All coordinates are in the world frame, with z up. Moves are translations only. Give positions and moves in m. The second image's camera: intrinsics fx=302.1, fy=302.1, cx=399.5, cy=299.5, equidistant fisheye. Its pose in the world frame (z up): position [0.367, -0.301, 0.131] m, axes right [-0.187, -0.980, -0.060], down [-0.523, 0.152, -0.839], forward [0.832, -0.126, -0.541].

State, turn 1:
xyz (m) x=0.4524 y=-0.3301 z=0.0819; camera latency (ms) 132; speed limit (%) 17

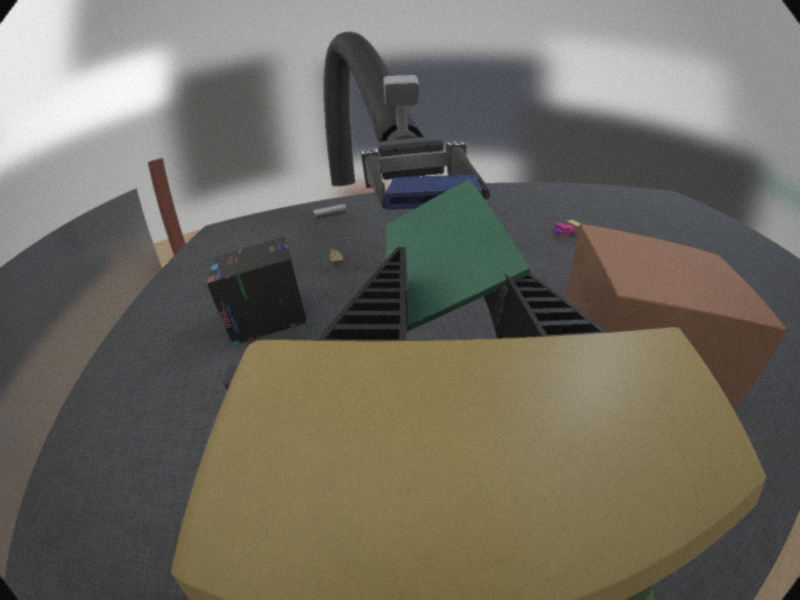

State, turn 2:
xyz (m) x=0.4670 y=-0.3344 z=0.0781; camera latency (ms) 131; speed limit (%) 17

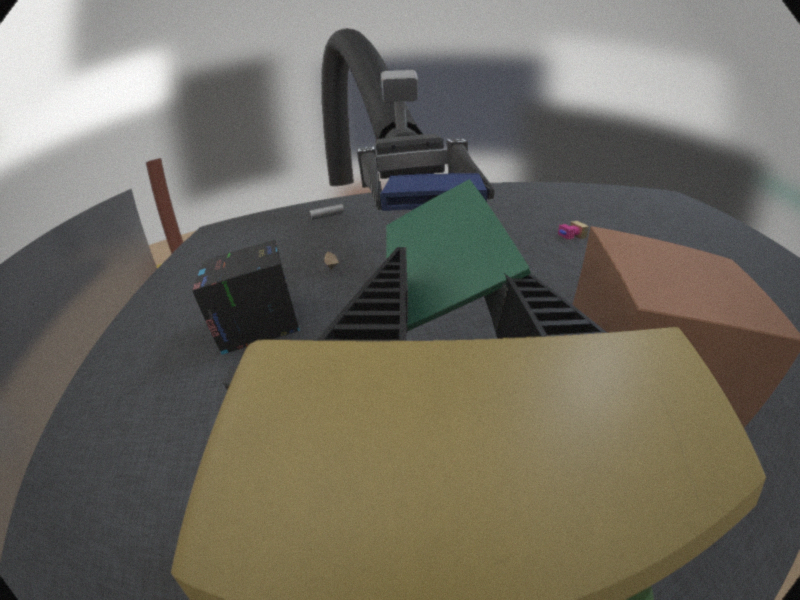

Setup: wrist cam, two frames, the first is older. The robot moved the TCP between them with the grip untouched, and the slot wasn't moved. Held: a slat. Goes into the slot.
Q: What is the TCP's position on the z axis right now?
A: 0.0781
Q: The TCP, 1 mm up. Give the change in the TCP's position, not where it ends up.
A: x=0.0000 y=0.0000 z=0.0010
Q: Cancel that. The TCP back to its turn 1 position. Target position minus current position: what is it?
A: x=-0.0146 y=0.0043 z=0.0038
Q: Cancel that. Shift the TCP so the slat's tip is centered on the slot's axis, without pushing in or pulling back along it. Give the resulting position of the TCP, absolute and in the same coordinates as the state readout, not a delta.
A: x=0.4663 y=-0.3370 z=0.0768
